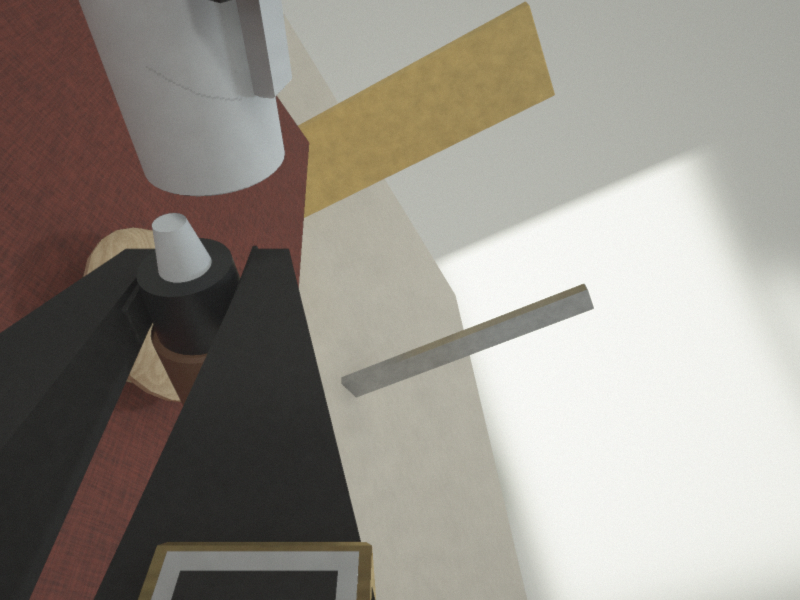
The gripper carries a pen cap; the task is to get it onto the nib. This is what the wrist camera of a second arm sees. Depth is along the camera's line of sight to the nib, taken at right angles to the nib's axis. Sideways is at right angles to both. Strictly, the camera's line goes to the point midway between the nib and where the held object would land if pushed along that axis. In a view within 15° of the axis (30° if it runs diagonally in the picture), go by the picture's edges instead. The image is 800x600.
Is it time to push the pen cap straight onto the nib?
Not yet. Shift the pen cap 8.2 mm to the left and 1.0 mm nearer to the camera. Then slide it straight on.
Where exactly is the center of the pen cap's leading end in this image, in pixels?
(216, 160)
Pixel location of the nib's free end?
(169, 222)
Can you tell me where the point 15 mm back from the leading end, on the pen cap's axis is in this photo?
(184, 40)
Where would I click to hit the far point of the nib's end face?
(167, 214)
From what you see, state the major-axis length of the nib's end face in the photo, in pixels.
35 px
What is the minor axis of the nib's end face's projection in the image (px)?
18 px
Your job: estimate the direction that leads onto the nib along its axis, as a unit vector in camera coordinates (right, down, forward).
[0.00, 0.72, 0.69]
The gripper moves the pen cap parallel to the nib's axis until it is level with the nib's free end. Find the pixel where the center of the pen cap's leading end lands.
(228, 204)
